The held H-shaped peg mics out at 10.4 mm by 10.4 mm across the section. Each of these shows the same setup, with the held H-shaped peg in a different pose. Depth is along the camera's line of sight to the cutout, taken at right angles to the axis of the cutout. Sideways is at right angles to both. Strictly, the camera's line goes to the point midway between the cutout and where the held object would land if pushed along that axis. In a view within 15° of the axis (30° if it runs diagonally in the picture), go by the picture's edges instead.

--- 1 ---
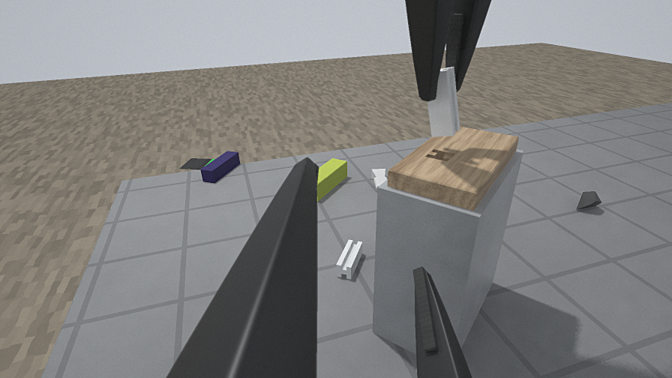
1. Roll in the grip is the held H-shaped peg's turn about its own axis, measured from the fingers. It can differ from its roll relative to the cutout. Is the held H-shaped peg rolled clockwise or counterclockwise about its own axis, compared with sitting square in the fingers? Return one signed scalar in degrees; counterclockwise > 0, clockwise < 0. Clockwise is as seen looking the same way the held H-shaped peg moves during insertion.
15

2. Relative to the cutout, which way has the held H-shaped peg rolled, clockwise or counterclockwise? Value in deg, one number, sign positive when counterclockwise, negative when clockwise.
2

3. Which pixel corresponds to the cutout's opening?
(440, 155)

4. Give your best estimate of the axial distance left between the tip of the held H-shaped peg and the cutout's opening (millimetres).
9.2 mm

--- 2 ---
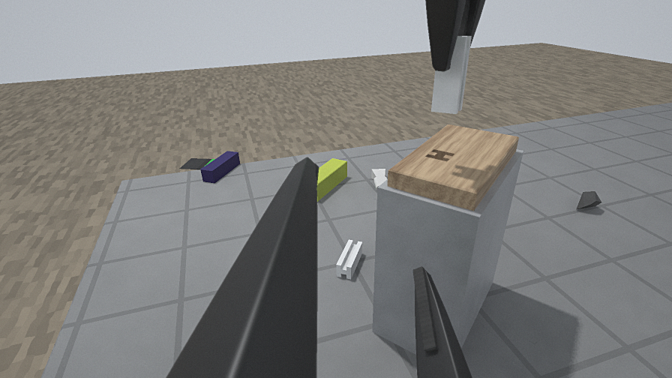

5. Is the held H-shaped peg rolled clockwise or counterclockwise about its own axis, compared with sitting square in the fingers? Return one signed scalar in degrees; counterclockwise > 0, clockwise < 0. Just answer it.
6

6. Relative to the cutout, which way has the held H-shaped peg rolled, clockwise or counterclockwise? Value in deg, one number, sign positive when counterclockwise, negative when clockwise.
6

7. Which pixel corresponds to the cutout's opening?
(440, 155)

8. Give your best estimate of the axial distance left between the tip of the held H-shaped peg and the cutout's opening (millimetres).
24.9 mm

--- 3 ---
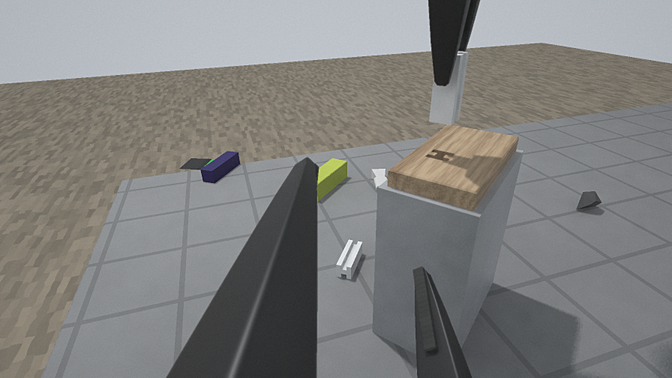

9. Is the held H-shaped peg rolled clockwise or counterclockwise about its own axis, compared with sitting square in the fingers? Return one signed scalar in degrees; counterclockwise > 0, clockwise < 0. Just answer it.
-8

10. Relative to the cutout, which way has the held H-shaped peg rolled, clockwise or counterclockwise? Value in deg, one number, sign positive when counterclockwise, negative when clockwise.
0

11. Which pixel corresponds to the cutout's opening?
(440, 155)

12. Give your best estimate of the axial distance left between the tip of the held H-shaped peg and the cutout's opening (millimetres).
17.3 mm

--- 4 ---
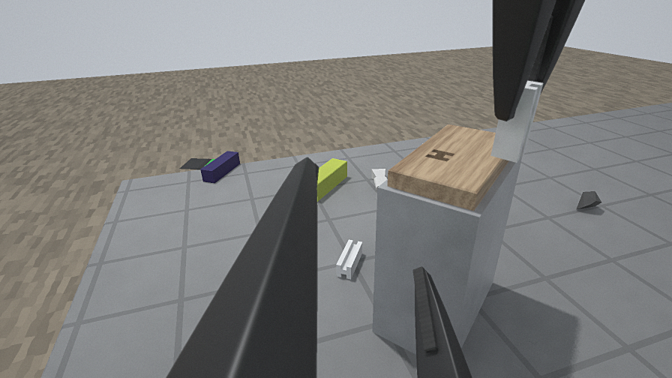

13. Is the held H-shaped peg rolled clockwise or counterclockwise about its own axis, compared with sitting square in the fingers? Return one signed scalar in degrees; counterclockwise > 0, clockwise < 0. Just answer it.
8

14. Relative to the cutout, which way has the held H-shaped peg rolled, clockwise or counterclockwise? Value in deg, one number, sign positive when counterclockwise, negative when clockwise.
-4

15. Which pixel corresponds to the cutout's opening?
(440, 155)

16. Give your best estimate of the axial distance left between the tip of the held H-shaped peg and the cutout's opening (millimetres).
9.2 mm

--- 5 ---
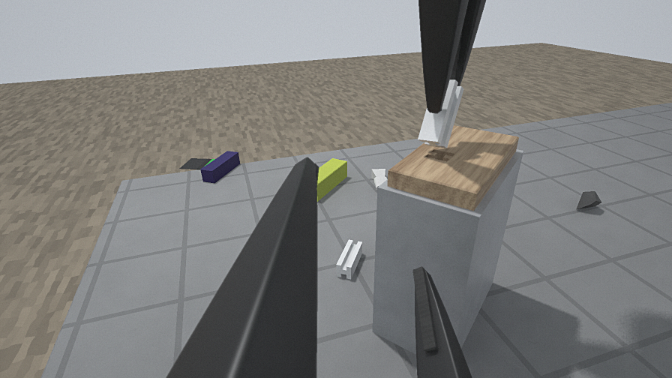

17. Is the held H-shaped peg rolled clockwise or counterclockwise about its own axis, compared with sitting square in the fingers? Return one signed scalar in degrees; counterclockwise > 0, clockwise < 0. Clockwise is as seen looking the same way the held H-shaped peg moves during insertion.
-15

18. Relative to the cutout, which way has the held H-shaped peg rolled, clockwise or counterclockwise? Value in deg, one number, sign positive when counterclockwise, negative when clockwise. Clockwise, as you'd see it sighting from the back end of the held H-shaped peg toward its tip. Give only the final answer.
-10

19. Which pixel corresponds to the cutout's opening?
(440, 155)

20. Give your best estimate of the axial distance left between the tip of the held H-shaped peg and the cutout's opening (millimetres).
5.9 mm

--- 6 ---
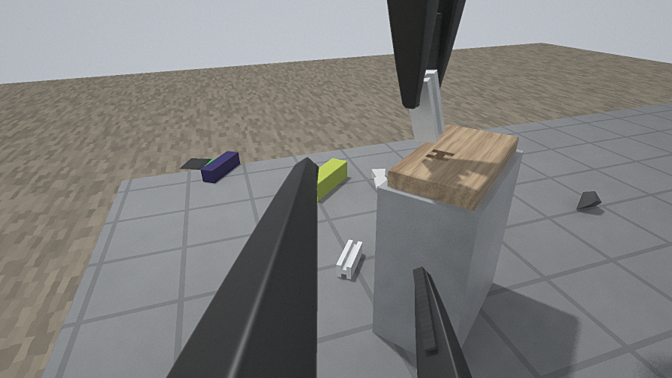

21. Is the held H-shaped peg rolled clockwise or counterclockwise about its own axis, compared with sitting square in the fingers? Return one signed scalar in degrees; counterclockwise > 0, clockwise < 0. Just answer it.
-1

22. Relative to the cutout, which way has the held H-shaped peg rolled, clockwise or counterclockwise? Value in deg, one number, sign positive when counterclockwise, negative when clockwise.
0

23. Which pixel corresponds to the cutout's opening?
(440, 155)

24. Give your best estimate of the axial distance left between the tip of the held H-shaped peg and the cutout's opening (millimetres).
10.7 mm

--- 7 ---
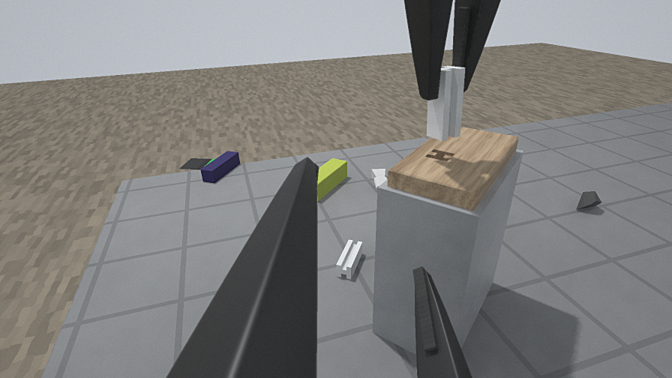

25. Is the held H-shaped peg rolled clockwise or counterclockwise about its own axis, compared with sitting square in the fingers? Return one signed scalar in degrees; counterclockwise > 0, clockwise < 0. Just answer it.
-4

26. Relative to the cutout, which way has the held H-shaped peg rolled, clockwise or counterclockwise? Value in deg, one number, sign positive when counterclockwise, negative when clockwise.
-27

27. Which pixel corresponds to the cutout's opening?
(440, 155)

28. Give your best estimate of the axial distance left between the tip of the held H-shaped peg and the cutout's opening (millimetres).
11.7 mm

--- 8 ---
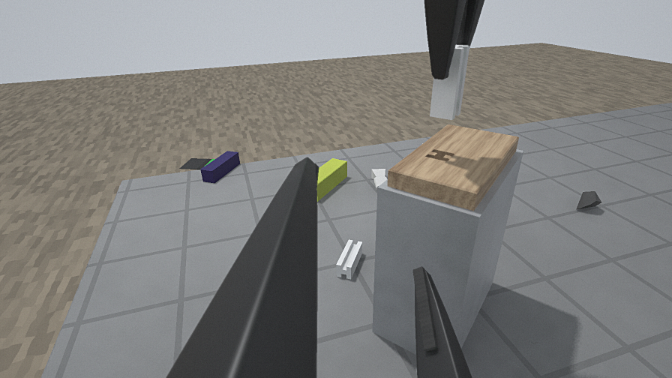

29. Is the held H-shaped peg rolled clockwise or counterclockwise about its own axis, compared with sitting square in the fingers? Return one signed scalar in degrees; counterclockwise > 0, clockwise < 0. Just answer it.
0

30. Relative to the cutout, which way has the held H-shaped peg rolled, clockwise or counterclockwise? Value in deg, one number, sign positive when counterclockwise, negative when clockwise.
0

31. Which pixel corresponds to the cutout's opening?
(440, 155)

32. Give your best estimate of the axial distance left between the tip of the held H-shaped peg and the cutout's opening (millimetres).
19.8 mm
